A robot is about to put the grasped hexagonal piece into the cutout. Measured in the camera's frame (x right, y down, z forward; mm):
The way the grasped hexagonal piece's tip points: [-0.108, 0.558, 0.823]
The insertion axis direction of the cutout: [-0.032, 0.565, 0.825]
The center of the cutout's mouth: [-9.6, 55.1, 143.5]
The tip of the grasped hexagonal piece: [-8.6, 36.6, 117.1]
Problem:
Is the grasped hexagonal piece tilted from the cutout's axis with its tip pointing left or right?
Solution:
left
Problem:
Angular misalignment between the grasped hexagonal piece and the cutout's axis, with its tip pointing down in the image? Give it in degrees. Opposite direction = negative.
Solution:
0
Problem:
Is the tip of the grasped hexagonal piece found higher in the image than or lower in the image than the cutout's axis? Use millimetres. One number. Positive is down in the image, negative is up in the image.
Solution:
0
